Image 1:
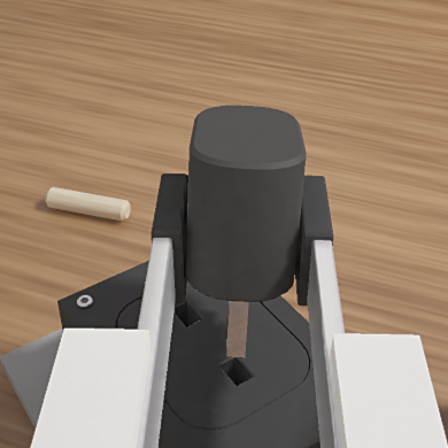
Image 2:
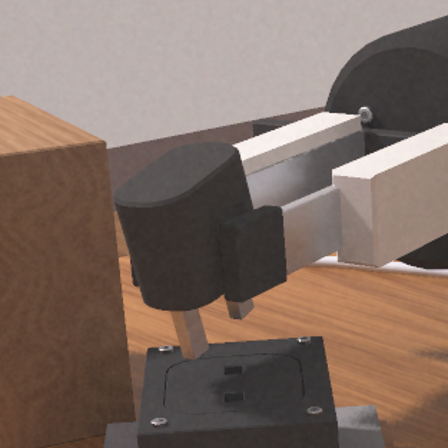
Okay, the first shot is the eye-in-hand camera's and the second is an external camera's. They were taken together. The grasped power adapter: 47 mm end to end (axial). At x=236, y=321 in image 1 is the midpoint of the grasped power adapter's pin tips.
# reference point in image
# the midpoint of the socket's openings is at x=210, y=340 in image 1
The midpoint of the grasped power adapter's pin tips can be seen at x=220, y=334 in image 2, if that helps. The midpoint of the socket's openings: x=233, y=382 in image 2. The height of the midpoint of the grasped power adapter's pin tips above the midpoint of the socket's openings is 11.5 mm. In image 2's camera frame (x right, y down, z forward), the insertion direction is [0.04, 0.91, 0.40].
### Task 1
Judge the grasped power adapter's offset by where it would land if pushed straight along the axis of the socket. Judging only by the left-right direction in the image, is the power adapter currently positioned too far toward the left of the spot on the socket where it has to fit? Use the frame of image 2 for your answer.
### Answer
Yes
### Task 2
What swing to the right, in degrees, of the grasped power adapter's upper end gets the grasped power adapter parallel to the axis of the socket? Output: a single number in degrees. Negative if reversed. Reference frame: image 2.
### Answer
+9
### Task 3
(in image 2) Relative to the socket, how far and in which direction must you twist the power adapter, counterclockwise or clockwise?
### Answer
Twist it 36° counterclockwise.
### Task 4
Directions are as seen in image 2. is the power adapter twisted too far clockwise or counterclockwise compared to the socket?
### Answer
clockwise
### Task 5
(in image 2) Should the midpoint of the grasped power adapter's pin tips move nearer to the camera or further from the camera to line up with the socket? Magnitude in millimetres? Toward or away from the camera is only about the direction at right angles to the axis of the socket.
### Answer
nearer, 6.9 mm
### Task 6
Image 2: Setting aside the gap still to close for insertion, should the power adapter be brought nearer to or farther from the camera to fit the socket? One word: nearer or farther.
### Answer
nearer
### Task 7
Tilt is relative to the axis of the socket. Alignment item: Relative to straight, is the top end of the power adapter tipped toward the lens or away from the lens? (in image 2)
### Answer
The top end is tipped 9° toward the lens.
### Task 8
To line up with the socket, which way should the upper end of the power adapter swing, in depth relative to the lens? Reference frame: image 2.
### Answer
Away from the lens
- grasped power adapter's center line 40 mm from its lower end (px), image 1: x=245, y=163
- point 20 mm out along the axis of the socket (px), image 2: x=227, y=310
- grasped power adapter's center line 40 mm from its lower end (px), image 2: x=183, y=197
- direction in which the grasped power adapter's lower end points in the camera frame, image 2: [0.19, 0.81, 0.55]
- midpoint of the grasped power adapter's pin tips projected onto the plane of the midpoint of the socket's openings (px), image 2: x=223, y=375
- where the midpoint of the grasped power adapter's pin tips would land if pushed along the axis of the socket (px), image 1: x=235, y=353
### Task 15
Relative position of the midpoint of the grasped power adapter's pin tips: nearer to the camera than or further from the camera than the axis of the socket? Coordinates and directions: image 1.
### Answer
nearer
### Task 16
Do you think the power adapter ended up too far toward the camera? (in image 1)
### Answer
Yes
